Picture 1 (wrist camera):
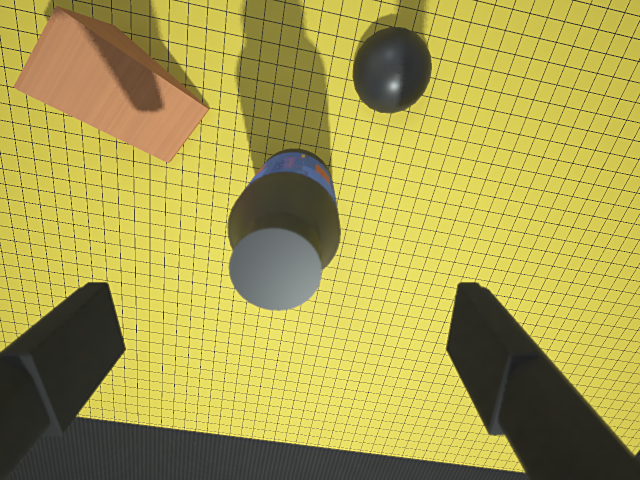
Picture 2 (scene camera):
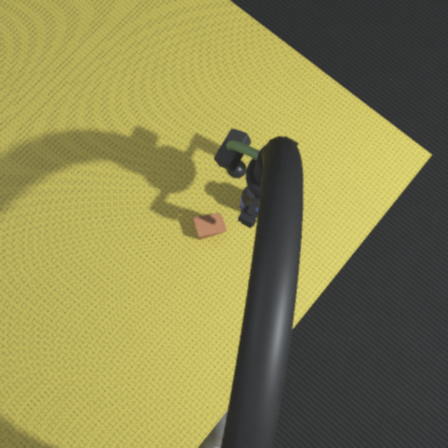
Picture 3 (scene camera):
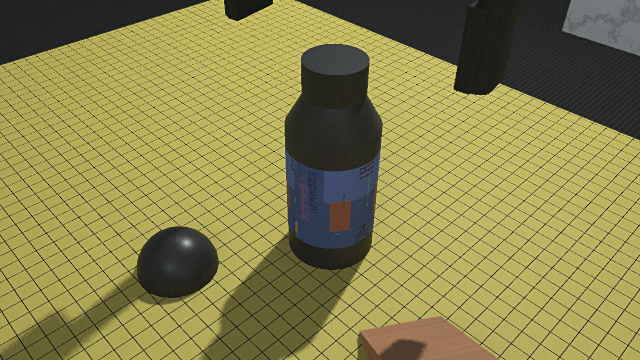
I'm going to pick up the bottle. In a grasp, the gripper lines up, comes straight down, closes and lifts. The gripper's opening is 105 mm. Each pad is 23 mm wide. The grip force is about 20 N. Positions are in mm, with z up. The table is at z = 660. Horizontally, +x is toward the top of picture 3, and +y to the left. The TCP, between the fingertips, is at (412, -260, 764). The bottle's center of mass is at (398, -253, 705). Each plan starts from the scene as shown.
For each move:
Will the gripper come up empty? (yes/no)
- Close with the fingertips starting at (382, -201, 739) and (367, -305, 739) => yes
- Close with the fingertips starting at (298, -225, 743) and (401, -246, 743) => yes
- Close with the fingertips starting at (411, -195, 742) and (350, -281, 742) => yes
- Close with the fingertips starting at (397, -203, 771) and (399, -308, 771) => yes
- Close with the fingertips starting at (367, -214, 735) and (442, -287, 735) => no
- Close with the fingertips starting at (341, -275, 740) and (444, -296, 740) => yes
